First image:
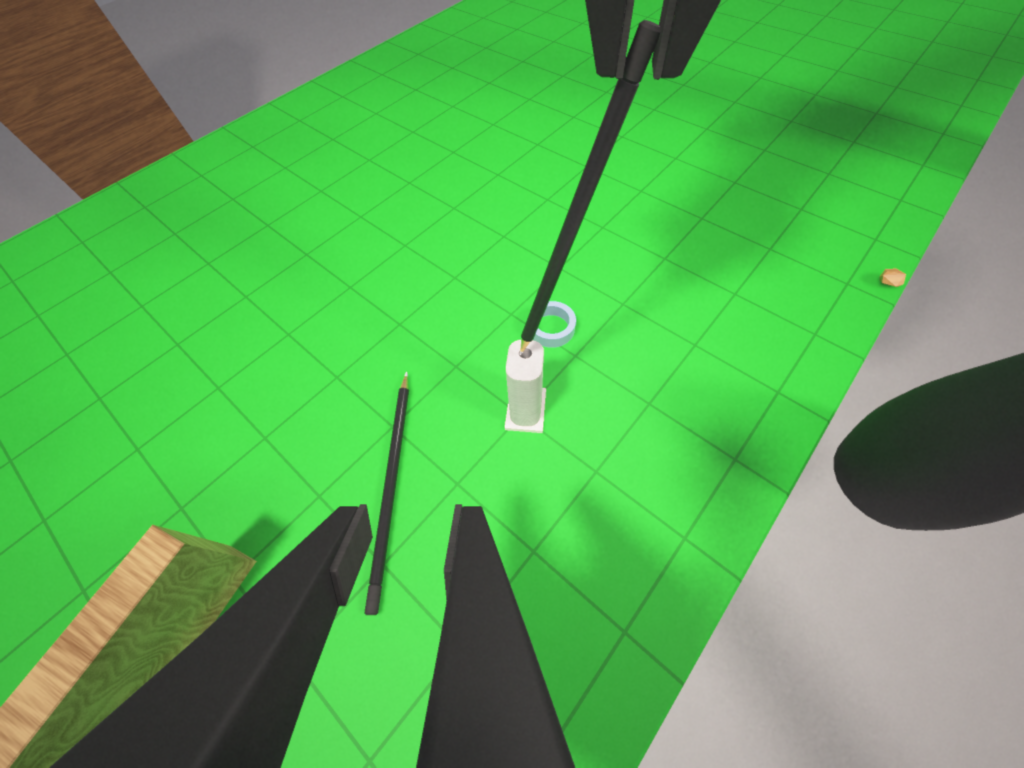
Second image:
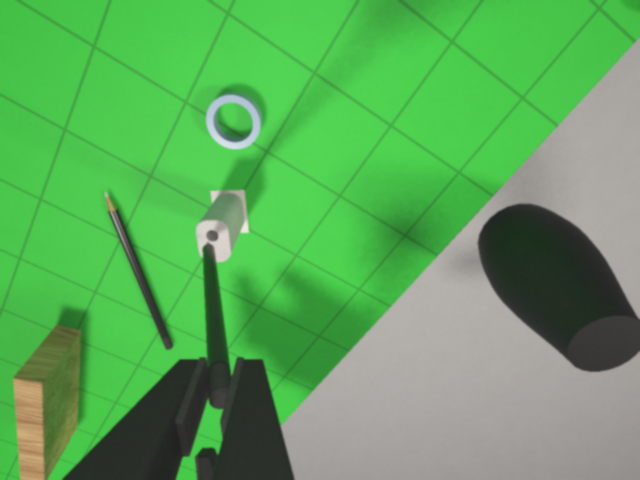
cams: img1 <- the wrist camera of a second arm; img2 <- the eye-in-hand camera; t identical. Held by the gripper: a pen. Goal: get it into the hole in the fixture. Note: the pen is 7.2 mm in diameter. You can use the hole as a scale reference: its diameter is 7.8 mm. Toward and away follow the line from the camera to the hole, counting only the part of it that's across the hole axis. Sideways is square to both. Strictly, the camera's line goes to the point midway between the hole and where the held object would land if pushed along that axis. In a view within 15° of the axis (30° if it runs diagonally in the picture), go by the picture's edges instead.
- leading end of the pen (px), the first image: [520, 354]
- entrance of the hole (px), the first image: [525, 353]
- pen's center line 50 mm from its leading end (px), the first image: [547, 285]
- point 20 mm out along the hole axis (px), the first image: [524, 329]
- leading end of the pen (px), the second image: [207, 242]
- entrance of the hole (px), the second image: [212, 235]
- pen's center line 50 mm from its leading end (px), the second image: [210, 272]
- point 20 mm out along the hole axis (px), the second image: [204, 250]
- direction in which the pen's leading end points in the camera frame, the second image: [-0.27, -0.30, 0.91]
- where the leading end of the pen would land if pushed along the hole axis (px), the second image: [208, 240]
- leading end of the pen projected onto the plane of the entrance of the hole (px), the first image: [520, 357]
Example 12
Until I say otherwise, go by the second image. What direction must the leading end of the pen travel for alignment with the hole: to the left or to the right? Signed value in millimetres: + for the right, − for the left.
+0.4
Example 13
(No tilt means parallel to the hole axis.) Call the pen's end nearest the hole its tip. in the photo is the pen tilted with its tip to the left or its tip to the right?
left
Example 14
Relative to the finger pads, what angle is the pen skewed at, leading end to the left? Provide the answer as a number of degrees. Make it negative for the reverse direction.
+16
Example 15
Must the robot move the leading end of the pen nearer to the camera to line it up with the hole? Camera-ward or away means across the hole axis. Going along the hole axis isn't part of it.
yes
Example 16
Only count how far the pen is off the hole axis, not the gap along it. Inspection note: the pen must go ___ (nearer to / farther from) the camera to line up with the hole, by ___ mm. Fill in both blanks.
Nearer to, 4.0 mm
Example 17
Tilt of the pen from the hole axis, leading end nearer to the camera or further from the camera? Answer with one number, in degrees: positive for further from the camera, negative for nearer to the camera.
+14
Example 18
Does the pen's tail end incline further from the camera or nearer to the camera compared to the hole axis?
nearer
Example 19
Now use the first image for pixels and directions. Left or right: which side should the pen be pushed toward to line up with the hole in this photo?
right
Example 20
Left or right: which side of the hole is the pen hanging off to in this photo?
left
